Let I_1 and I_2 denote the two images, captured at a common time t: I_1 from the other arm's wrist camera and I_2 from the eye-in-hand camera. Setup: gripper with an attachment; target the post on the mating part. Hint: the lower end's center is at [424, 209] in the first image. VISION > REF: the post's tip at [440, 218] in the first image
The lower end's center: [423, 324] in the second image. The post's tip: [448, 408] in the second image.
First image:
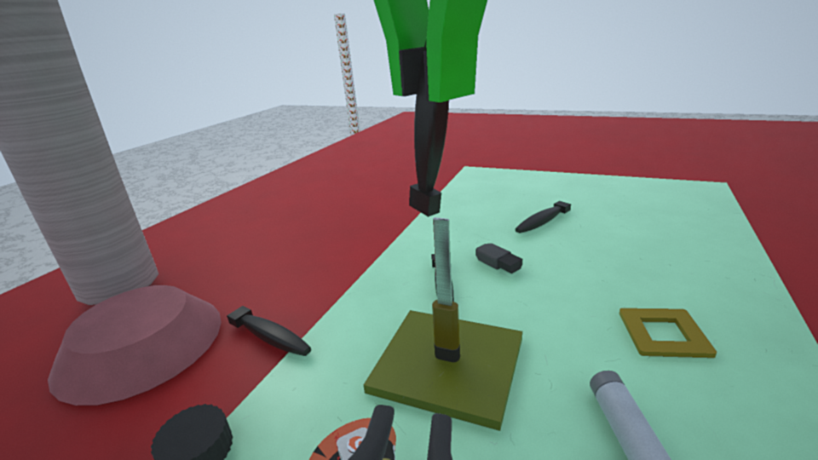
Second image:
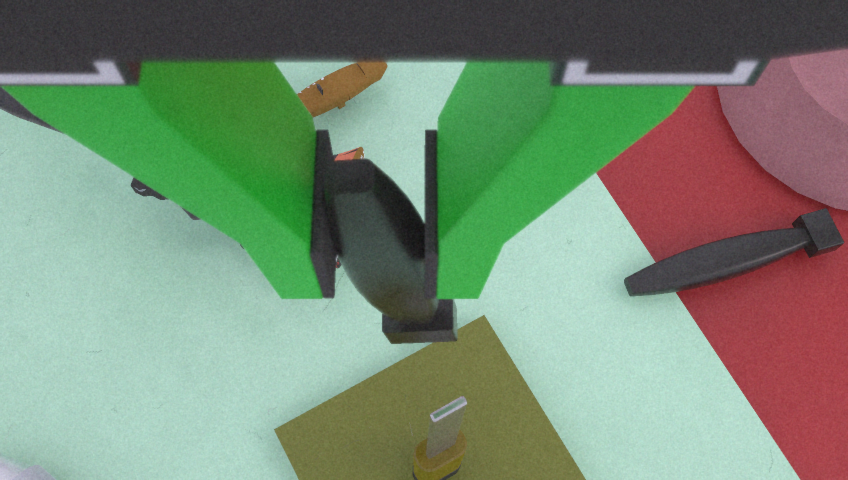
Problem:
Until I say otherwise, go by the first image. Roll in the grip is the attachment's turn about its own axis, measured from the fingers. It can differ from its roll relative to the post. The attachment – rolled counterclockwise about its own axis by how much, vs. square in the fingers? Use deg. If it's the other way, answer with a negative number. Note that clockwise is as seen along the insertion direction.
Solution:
+1
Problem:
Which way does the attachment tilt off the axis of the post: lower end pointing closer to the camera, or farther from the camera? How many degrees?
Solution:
Farther, 4°
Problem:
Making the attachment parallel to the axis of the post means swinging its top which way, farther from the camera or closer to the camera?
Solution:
Farther
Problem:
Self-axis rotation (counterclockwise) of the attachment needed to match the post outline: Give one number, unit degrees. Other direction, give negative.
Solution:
+29
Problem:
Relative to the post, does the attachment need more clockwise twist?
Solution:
No.
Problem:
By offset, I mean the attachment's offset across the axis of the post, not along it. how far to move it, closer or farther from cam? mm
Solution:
farther, 15 mm
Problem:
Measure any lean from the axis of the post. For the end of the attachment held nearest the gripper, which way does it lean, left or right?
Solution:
right
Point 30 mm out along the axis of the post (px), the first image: [438, 164]
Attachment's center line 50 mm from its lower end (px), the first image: [431, 107]
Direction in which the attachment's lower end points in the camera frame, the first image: [-0.05, 0.86, 0.51]
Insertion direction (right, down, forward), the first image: [0.08, 0.89, 0.45]
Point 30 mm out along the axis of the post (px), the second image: [455, 377]
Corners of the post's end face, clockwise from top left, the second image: [432, 414], [462, 397], [465, 402], [434, 419]
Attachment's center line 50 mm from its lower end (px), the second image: [387, 253]
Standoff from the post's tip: 12 mm
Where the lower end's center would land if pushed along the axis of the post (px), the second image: [422, 340]
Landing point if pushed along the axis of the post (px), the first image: [425, 231]
